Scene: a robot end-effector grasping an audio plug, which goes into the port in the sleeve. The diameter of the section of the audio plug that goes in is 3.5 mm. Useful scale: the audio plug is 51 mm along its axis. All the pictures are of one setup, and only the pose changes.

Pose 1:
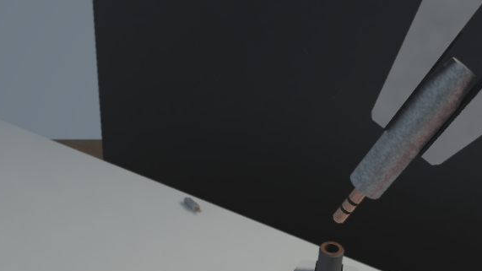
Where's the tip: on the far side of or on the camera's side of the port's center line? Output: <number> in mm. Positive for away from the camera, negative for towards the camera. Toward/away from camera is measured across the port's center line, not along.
5.6

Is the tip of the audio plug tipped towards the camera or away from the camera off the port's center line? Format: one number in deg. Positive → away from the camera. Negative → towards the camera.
4
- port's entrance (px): x=331, y=248
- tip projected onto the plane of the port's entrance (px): x=334, y=237

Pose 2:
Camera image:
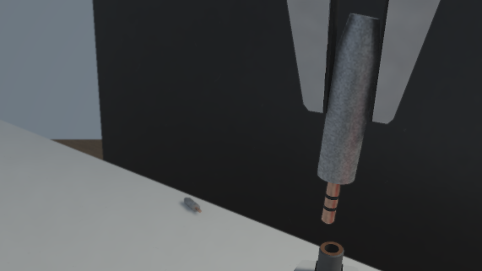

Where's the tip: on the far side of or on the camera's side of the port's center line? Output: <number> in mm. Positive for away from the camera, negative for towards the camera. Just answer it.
2.1

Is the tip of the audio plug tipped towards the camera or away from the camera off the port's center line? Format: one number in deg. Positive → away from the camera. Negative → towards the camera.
-2
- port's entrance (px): x=331, y=248
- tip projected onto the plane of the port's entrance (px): x=324, y=243

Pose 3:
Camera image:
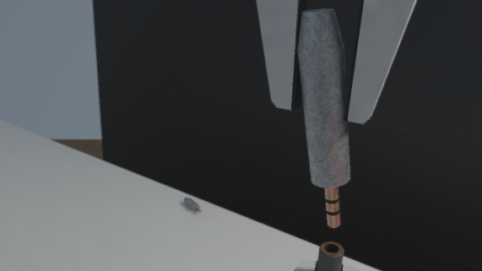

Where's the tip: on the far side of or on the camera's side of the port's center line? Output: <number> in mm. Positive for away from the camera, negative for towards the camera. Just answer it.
-1.0
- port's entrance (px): x=331, y=248
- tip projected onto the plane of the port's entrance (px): x=330, y=250

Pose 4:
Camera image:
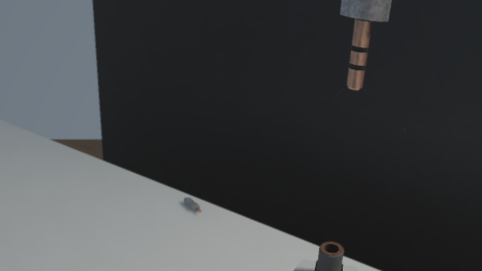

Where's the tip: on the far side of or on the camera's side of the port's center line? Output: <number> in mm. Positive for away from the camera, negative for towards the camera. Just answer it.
0.0

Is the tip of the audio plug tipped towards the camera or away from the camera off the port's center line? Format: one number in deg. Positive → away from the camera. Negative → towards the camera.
0
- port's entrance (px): x=331, y=248
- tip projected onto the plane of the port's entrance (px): x=331, y=248

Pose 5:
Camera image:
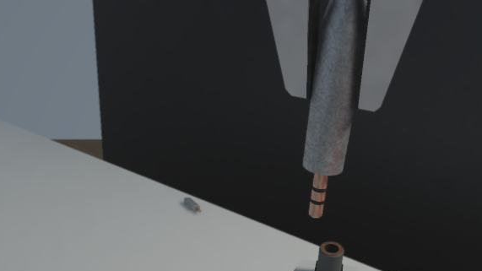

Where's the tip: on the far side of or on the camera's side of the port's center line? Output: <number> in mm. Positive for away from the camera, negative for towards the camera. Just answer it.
-2.6

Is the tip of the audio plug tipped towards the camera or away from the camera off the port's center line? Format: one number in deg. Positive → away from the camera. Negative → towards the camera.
-1
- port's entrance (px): x=331, y=248
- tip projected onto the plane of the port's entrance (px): x=311, y=251

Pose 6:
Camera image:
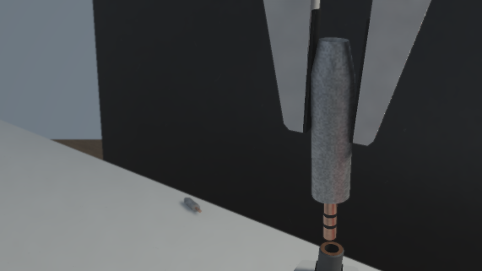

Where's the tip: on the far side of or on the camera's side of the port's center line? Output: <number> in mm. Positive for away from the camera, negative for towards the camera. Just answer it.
0.9

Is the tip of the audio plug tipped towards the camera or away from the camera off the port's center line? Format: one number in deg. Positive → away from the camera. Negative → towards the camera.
1
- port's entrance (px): x=331, y=248
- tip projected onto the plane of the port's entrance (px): x=328, y=246

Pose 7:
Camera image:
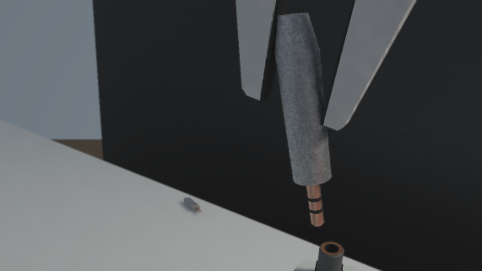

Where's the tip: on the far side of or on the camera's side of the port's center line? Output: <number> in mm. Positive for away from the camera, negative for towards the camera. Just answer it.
1.0

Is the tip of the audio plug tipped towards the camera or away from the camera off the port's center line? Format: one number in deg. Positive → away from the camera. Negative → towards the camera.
-2
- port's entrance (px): x=331, y=248
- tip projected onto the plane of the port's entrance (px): x=315, y=244

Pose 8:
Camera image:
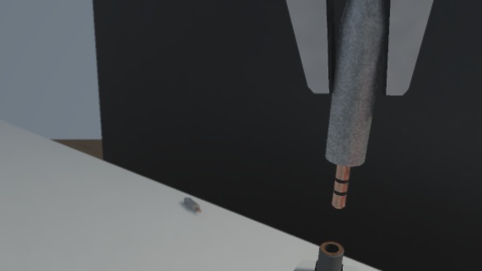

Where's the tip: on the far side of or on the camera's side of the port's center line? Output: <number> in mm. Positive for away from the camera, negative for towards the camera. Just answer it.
1.3

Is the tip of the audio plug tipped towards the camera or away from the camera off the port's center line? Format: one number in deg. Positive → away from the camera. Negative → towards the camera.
0
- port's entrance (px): x=331, y=248
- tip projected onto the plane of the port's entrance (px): x=332, y=245
